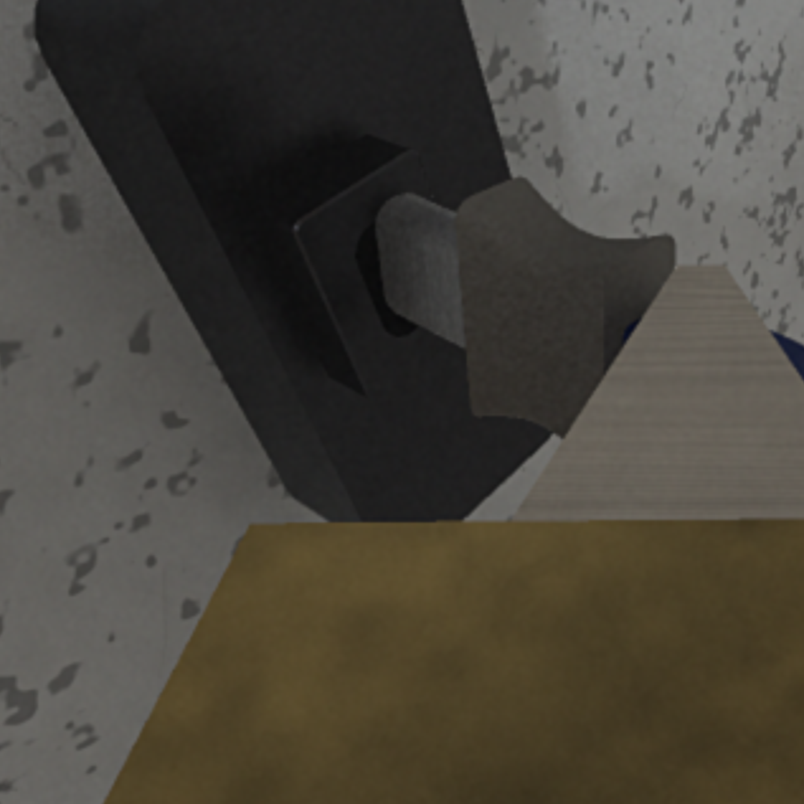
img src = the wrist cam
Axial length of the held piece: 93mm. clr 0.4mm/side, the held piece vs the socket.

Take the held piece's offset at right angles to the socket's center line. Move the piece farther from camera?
Yes

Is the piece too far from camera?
No

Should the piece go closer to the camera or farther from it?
Farther

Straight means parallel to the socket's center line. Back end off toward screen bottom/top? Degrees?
Toward screen bottom, 1.8°

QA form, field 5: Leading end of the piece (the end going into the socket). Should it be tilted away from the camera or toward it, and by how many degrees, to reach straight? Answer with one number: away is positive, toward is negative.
2.3°

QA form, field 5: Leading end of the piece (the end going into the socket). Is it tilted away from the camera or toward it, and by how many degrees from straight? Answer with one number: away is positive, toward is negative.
-2.3°

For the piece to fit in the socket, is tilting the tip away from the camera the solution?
Yes

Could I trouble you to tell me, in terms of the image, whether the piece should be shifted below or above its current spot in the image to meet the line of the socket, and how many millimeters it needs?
Below, 3.8 mm

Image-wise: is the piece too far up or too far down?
Too far up

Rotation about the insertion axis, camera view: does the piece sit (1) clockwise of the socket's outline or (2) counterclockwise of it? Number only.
1

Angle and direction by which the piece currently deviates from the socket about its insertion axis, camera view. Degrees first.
12.4° clockwise

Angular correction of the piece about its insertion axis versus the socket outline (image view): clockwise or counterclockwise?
counterclockwise
